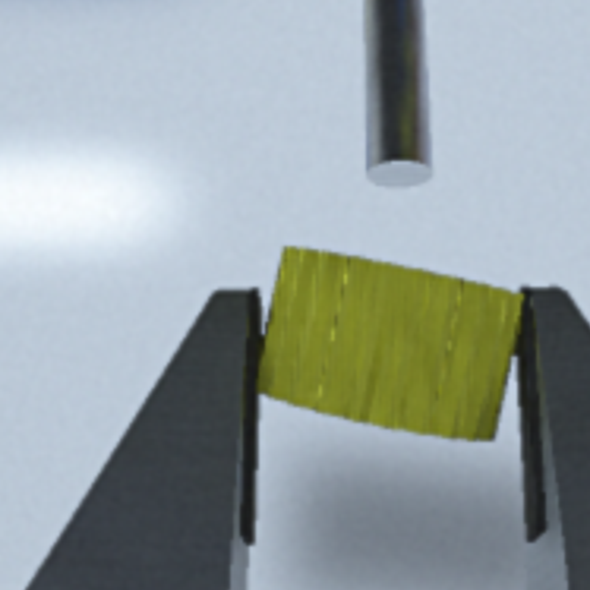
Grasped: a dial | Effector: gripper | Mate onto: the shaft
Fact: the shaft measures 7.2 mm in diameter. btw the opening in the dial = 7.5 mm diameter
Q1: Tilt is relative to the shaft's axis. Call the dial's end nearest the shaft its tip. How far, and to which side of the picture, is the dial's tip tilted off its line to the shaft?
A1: 13° to the right
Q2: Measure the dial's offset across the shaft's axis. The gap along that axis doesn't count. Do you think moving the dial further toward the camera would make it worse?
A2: Yes
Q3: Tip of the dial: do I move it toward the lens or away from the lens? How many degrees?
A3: Away from the lens, 15°
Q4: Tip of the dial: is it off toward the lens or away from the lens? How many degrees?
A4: Toward the lens, 15°
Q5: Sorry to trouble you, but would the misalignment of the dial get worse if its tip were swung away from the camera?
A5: No
